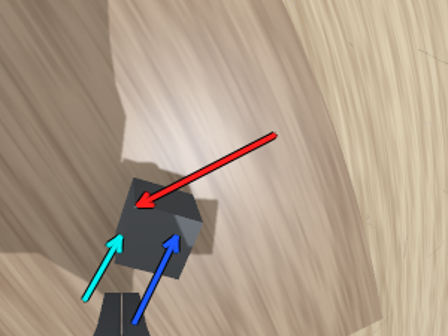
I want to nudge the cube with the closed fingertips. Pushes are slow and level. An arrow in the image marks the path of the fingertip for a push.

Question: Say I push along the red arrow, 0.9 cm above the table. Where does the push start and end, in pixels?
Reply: From (273, 135) to (138, 204)

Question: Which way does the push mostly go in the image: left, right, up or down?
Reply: left

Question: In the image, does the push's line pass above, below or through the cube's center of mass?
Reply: Above it

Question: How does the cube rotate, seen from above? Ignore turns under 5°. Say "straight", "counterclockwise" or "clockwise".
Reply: counterclockwise
